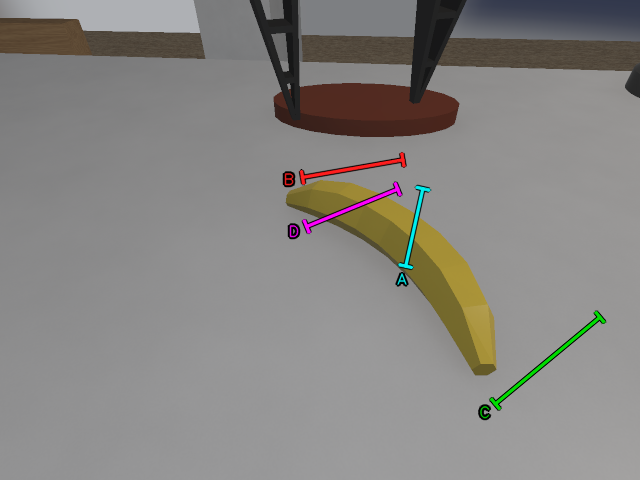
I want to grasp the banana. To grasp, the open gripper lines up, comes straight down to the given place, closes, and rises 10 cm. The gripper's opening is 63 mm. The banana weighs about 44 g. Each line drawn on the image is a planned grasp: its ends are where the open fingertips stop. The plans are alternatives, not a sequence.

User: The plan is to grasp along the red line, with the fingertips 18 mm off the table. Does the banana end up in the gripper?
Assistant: No

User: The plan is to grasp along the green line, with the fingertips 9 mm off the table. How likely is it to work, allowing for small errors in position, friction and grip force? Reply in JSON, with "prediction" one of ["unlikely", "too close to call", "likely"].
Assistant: {"prediction": "unlikely"}

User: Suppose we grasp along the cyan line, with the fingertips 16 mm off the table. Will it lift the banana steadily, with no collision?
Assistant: No
